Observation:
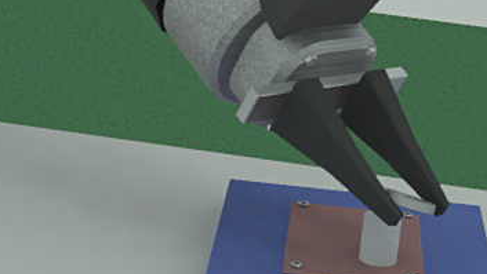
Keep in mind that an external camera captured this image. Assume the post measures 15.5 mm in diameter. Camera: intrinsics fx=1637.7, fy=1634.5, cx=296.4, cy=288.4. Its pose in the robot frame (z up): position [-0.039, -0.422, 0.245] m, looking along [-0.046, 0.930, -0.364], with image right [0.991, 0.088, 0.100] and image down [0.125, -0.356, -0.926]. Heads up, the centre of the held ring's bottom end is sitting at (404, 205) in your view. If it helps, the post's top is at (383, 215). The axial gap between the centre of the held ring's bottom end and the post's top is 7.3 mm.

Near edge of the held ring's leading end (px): (405, 208)
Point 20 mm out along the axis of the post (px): (389, 169)
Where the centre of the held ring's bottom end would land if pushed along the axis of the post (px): (401, 222)
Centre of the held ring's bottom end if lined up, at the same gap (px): (385, 199)
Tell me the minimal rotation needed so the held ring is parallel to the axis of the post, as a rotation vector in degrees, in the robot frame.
[14, -12, 0]
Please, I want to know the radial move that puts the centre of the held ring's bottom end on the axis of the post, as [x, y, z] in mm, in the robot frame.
[-7.8, 5.1, 0.0]
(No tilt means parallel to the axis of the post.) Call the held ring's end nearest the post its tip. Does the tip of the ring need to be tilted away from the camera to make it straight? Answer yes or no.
yes
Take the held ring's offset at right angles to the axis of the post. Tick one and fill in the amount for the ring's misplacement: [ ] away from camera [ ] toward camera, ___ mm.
Toward camera, 5 mm
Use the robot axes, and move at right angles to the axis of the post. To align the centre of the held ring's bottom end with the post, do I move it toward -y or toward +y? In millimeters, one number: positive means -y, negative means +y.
-5
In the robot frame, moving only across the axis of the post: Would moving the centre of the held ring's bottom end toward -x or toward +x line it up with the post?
-x
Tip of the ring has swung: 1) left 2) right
1
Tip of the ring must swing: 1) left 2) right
2
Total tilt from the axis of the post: 18 degrees
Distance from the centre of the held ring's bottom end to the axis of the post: 9 mm
